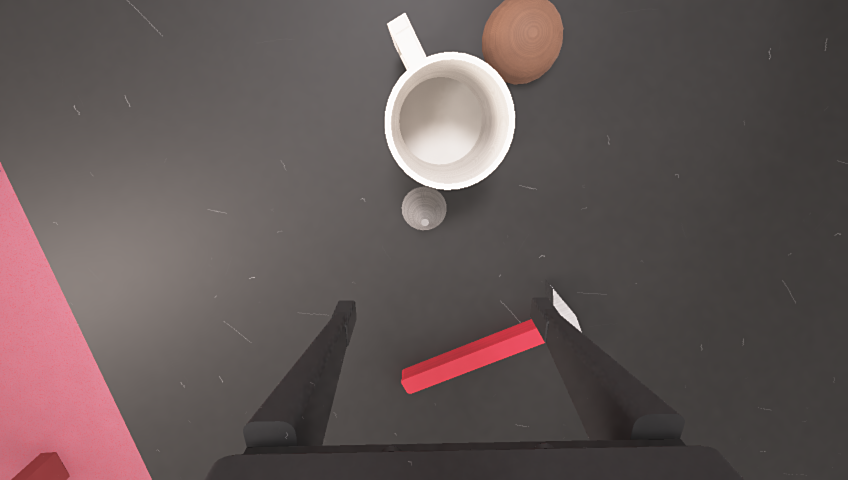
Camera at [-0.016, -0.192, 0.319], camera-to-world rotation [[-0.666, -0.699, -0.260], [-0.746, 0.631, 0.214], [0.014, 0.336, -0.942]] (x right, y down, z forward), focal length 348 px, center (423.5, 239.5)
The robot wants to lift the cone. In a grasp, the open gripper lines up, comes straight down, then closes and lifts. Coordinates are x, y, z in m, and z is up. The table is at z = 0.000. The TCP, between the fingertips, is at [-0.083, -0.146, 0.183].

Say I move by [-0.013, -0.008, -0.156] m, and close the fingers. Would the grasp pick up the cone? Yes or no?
Yes
